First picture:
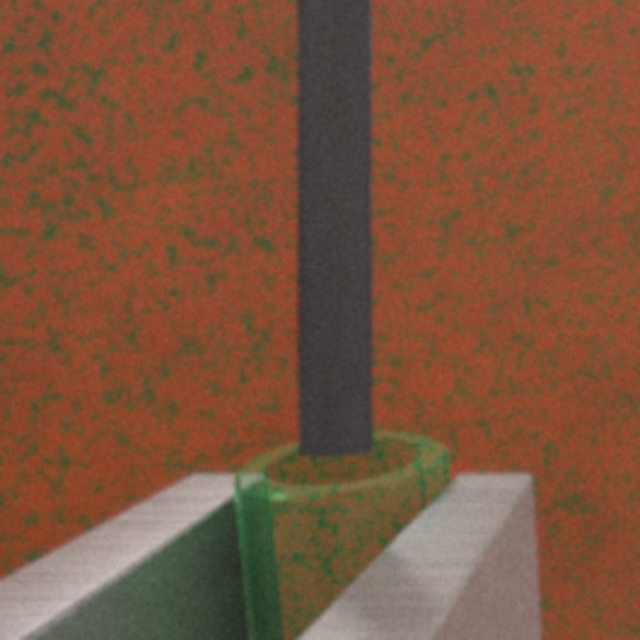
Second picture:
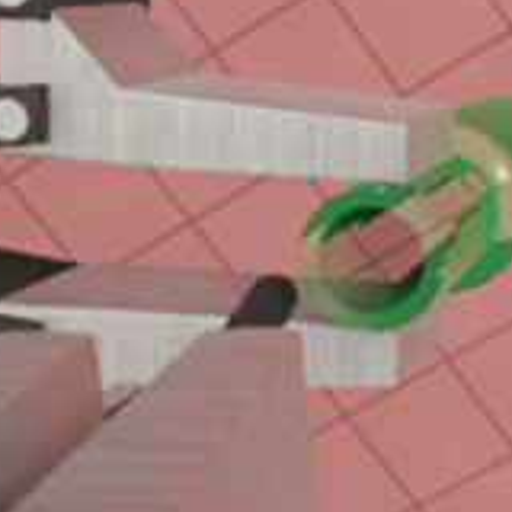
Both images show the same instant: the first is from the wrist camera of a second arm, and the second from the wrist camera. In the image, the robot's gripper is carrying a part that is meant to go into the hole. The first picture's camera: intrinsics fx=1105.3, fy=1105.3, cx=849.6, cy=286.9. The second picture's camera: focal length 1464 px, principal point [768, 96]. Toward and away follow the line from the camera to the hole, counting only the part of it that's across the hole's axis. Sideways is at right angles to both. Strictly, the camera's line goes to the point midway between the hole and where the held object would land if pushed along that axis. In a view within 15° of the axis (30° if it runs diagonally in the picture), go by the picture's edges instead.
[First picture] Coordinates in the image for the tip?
[336, 452]
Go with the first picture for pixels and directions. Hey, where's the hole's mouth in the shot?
[344, 460]
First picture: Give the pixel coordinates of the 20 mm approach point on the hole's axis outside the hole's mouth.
[324, 230]
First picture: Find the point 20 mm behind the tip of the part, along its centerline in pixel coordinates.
[335, 194]
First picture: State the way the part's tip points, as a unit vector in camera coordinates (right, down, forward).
[0.01, 1.00, -0.02]
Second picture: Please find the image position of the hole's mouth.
[370, 260]
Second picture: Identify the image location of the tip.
[274, 296]
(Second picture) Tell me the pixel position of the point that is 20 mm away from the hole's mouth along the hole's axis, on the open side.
[314, 301]
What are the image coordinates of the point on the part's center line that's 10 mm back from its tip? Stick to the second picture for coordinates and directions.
[260, 318]
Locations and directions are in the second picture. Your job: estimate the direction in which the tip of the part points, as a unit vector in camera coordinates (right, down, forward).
[-0.19, -0.09, 0.98]
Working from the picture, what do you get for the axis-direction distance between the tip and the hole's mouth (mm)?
3.9
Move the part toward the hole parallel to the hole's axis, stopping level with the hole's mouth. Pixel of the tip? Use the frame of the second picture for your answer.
[286, 288]
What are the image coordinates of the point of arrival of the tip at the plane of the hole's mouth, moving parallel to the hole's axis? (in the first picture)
[340, 500]
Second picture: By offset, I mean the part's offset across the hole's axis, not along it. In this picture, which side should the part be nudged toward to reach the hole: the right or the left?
It should be nudged toward the right.
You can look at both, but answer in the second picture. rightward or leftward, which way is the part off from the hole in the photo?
leftward
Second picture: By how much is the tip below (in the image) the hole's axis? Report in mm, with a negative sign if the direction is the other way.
3.3
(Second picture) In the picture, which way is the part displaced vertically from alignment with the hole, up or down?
Down
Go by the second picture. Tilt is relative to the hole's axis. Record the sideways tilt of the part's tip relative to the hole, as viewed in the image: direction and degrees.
Left, 11°
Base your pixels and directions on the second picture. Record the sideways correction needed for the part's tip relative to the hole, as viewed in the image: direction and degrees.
Right, 11°
